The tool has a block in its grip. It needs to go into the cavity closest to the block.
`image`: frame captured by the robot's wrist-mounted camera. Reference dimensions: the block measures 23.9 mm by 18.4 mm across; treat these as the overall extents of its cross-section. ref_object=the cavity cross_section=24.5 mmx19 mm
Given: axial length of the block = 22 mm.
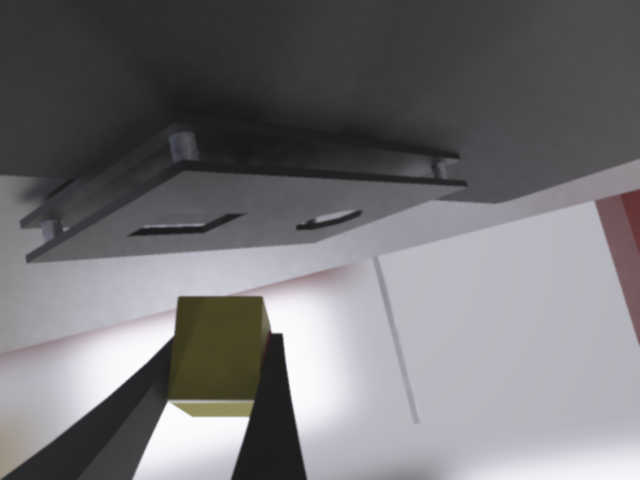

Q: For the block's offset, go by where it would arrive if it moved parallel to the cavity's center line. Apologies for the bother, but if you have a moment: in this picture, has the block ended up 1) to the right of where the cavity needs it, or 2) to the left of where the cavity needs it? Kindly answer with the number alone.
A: 1

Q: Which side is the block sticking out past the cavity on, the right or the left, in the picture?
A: right

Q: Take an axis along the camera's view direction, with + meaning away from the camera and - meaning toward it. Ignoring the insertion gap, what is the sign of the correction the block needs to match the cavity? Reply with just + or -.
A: +

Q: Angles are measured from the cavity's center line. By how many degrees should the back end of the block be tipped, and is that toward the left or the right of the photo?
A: 15.1°, toward the right.

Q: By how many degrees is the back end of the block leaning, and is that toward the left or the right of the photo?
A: 15.1°, toward the left.

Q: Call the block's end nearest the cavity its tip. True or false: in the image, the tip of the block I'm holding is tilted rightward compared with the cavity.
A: True

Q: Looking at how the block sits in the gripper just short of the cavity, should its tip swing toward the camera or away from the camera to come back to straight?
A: Its tip should swing 13.5° toward the camera.

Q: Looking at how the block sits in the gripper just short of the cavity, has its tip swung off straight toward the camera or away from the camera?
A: Its tip has swung 13.5° away from the camera.

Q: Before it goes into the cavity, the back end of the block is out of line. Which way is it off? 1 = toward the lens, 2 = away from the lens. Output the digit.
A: 1
